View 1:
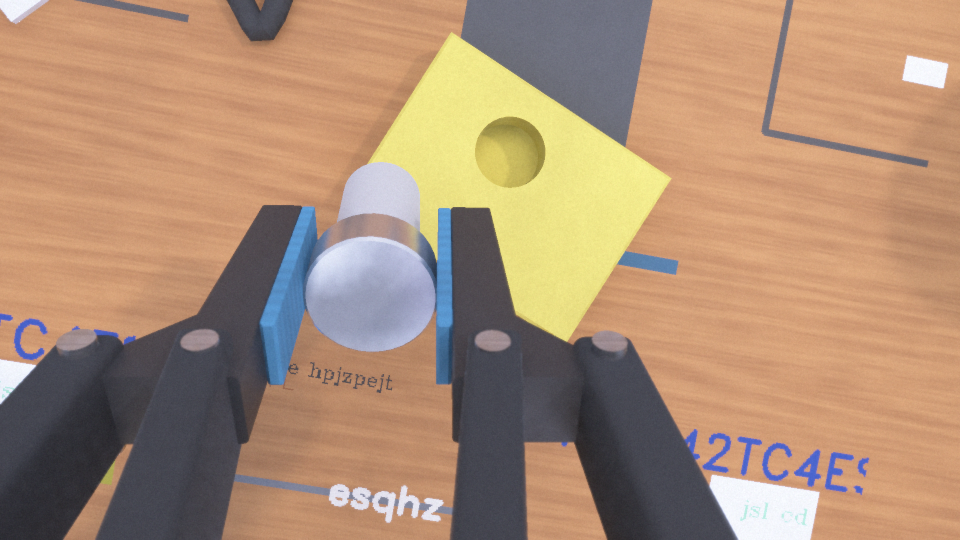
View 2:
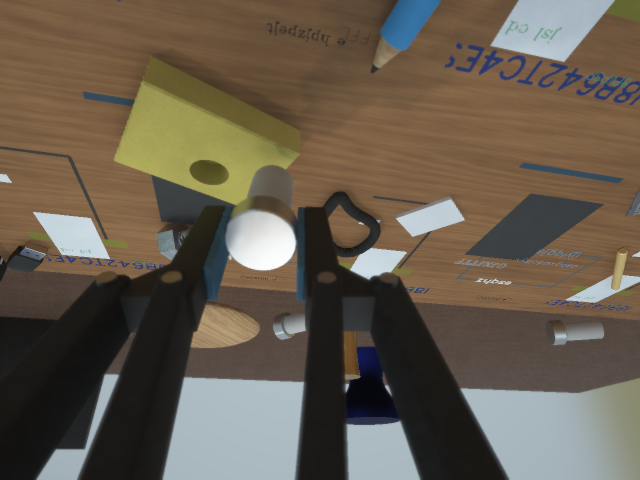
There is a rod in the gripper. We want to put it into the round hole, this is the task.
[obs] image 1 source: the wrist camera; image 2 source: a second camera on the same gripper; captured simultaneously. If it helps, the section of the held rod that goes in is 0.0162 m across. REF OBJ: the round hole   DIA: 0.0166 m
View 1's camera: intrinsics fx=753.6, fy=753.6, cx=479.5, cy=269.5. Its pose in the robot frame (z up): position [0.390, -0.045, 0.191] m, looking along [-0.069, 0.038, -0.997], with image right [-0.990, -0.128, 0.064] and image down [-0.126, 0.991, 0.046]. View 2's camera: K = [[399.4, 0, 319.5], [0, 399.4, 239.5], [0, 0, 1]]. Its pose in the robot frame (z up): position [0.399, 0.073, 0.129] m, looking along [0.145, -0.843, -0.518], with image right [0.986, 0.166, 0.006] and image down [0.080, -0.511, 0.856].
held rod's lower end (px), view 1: (381, 198)

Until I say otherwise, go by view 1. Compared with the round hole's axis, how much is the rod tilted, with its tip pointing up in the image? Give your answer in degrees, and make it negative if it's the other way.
26

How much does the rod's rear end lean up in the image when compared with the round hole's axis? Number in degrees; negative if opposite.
-26
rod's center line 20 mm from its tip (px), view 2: (267, 208)

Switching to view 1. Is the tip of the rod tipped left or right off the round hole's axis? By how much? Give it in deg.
1° left
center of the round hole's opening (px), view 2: (209, 172)

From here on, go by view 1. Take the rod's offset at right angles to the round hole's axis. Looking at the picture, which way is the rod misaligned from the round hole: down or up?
Down
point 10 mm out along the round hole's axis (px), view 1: (515, 147)
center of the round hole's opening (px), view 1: (510, 152)
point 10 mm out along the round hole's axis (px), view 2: (206, 191)
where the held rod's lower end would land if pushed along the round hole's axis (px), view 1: (386, 201)
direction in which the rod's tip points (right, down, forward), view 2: [-0.01, -0.54, 0.84]

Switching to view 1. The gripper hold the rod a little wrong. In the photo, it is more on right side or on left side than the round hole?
Left side

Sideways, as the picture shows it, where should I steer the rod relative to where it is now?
Further right
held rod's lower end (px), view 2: (272, 184)
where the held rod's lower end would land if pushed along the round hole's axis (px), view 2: (274, 155)
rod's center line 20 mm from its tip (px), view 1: (377, 239)
